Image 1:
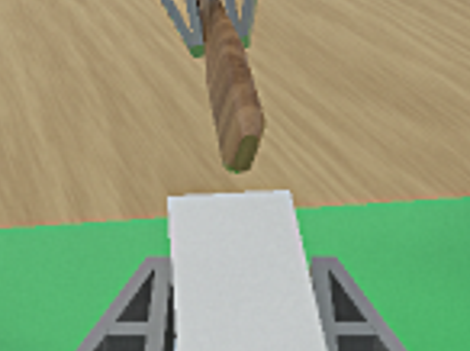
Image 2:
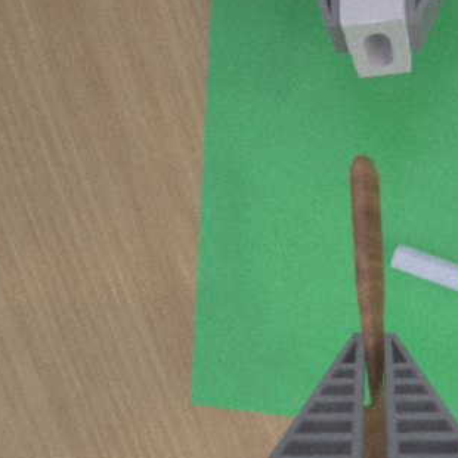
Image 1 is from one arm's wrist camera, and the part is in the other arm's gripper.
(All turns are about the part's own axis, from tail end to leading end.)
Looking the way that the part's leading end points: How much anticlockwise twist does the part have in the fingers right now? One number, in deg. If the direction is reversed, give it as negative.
28
